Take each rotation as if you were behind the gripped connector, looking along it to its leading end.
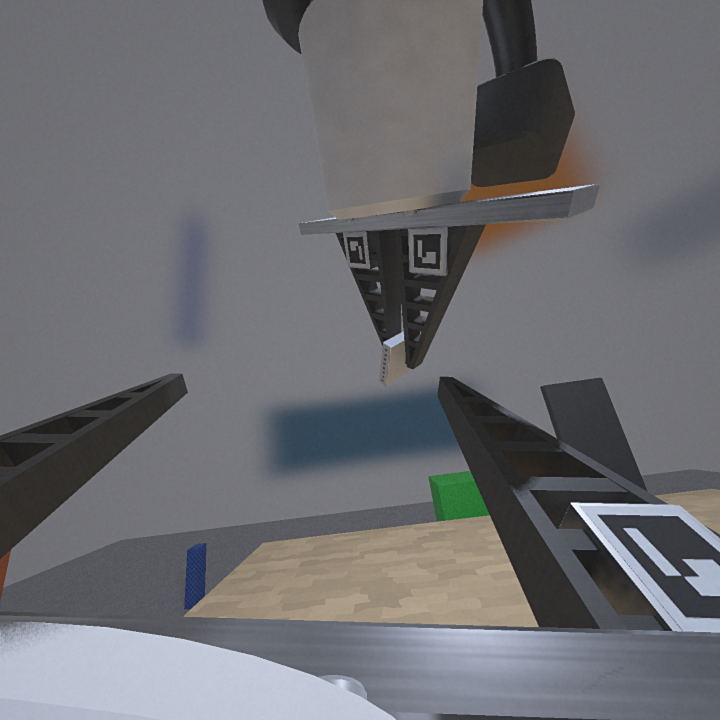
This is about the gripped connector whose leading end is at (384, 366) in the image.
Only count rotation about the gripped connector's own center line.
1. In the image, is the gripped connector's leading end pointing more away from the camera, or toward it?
Toward
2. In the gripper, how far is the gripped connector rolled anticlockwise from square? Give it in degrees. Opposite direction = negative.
13
